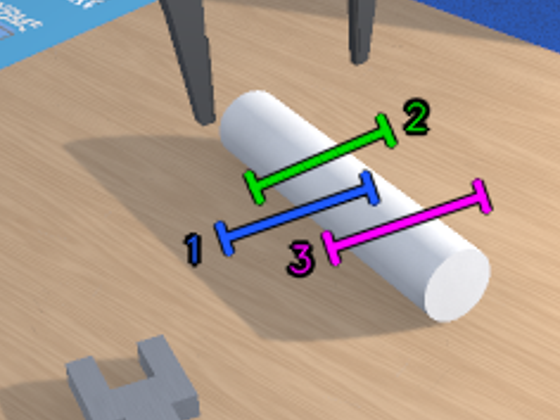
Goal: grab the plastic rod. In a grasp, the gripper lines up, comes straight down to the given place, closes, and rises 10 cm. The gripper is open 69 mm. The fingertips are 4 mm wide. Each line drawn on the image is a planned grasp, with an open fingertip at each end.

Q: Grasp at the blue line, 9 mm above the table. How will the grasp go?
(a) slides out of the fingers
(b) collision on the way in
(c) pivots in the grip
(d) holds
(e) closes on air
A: d
